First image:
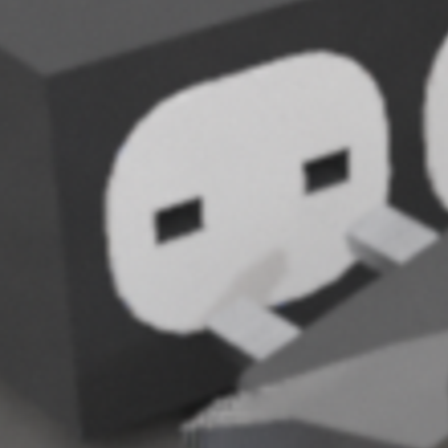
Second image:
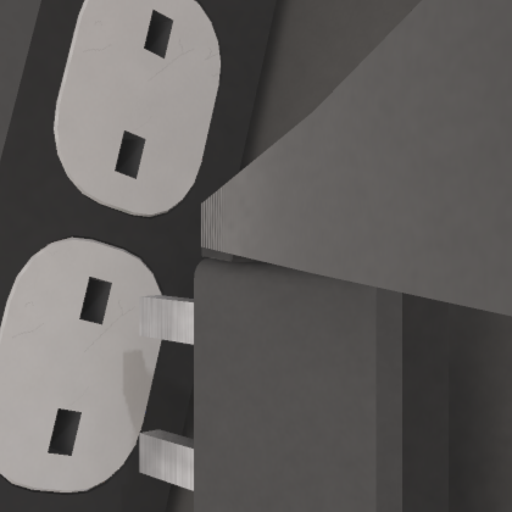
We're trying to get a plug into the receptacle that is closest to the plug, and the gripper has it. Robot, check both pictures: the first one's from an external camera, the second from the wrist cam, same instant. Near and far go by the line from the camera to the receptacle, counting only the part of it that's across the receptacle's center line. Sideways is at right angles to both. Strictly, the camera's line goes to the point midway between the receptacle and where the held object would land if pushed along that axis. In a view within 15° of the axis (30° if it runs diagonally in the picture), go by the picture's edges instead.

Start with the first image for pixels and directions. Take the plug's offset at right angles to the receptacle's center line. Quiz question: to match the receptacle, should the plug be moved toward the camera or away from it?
Toward it

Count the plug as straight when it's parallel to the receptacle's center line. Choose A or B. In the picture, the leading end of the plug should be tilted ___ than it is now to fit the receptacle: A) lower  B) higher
B

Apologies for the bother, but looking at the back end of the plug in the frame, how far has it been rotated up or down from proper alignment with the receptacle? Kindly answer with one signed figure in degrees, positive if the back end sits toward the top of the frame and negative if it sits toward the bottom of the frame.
+2°

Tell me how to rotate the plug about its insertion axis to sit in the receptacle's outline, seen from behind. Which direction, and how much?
Clockwise, 15 degrees

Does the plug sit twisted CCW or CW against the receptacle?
It sits twisted 15° CCW.

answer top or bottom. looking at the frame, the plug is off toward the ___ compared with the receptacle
bottom

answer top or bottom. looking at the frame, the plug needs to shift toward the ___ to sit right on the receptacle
top

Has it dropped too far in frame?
Yes
